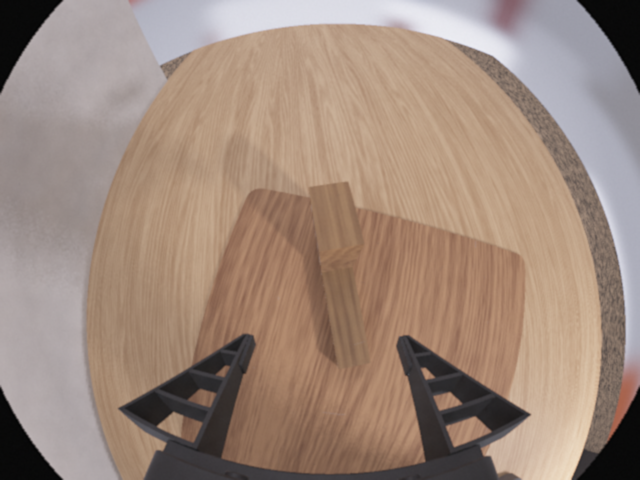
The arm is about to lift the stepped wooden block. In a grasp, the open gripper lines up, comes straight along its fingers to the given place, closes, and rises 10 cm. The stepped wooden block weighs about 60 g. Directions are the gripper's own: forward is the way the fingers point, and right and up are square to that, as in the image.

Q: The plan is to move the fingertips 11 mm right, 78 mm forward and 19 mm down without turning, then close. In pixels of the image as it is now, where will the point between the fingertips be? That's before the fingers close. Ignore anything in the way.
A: (341, 285)

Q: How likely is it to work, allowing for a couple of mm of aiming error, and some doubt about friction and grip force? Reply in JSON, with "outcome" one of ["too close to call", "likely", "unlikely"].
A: {"outcome": "unlikely"}
